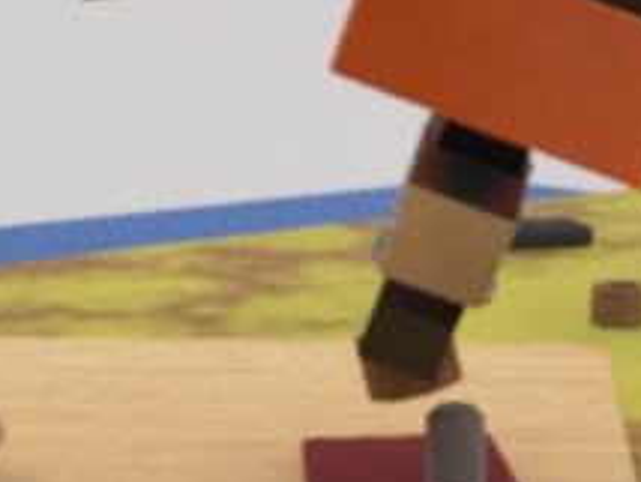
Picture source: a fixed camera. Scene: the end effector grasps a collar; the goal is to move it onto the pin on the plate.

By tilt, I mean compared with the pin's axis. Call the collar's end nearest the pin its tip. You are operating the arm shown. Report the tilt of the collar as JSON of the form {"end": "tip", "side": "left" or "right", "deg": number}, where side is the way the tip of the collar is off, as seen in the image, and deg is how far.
{"end": "tip", "side": "right", "deg": 14.1}
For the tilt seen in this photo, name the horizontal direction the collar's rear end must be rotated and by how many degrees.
Right, 14.1°
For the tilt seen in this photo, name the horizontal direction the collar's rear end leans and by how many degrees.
Left, 14.1°
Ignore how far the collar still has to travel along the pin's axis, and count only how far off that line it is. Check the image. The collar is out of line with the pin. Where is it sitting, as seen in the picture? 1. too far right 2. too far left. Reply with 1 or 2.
2
